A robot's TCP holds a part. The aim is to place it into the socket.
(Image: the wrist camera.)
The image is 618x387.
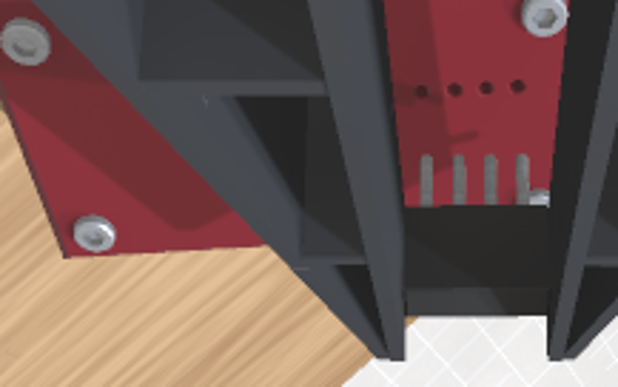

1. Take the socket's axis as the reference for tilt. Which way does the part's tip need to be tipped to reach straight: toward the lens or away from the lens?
Away from the lens, by 3°.
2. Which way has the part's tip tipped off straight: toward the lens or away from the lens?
Toward the lens, by 3°.
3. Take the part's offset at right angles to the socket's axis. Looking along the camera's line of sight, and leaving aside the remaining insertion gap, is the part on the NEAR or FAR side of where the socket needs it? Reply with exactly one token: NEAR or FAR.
FAR
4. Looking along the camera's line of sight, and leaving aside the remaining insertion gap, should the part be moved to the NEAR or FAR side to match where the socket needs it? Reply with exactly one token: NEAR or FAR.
NEAR
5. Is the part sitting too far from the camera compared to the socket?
Yes
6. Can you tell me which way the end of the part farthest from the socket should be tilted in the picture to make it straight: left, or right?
Right
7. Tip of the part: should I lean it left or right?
Left.
